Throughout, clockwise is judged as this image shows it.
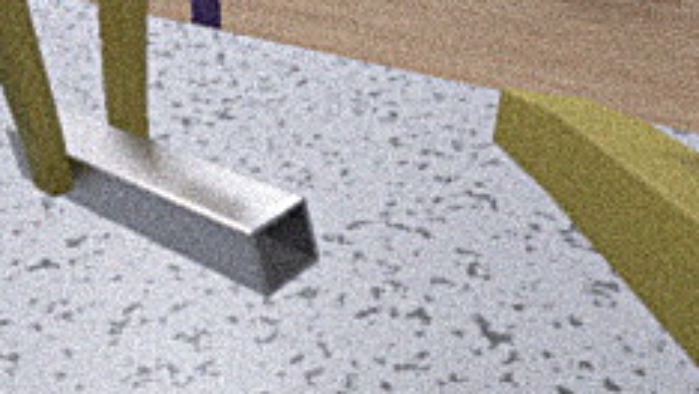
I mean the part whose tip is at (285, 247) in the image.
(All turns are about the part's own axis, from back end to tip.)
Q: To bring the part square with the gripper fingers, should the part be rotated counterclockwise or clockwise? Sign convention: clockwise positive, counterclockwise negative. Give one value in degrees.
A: 8

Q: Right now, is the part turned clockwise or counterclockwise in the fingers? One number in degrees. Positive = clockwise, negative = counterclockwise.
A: -8
